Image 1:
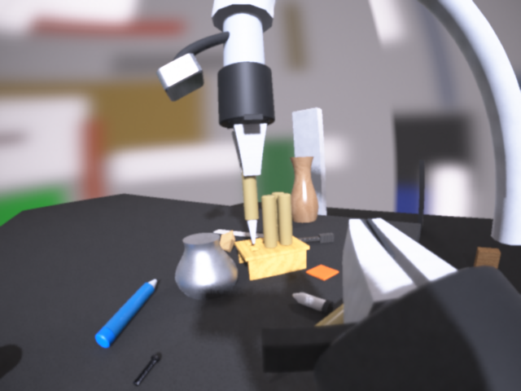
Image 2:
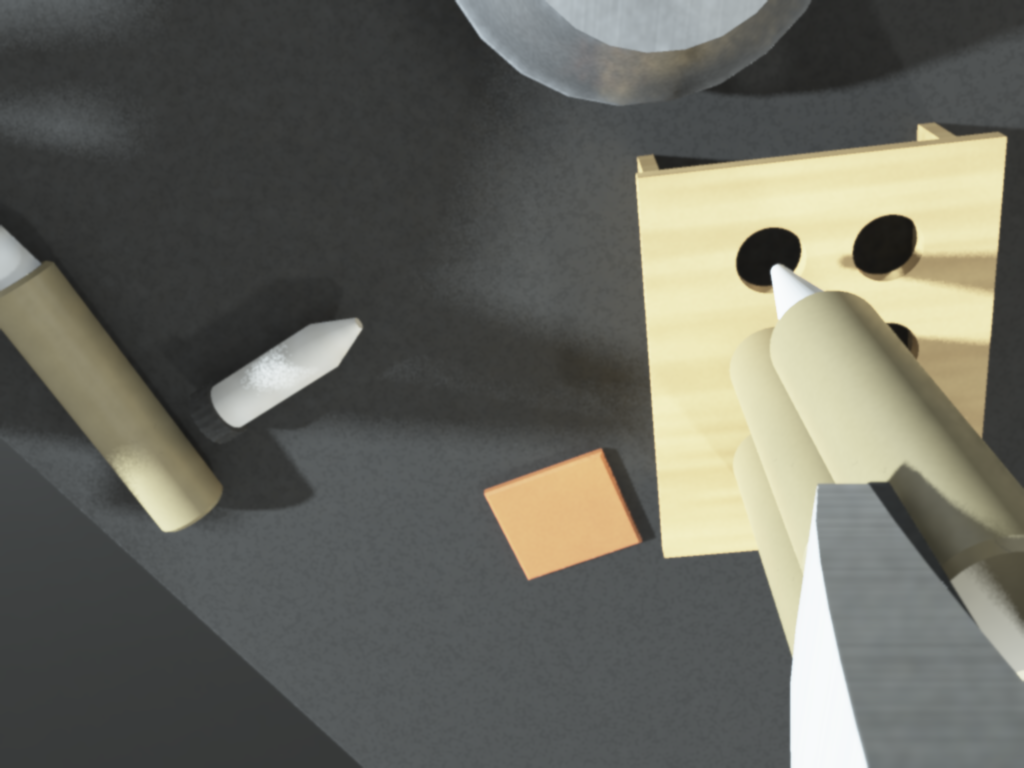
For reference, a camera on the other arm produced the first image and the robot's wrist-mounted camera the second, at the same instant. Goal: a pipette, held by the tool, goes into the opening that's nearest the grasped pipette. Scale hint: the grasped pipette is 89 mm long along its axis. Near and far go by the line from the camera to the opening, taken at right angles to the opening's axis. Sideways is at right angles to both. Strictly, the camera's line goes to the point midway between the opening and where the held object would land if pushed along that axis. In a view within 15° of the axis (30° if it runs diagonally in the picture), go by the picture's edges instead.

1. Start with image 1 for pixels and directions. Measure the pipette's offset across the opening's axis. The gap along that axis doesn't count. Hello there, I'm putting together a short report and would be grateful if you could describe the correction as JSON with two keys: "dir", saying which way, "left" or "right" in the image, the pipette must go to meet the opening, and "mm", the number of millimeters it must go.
{"dir": "right", "mm": 0.9}
